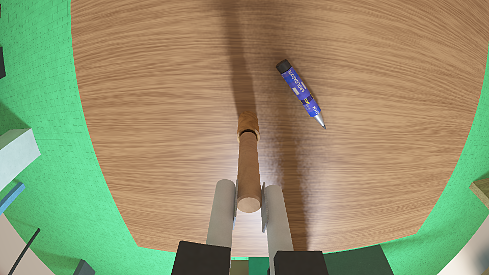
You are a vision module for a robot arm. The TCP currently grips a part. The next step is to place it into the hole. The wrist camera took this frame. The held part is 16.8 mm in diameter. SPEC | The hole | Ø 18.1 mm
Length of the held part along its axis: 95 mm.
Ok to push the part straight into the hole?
Yes. It's lined up and straight, so push it straight in.
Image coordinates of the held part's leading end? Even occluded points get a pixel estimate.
(248,138)
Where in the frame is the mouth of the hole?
(248,137)
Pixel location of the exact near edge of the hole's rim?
(248,129)
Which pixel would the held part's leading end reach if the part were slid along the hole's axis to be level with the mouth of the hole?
(248,138)
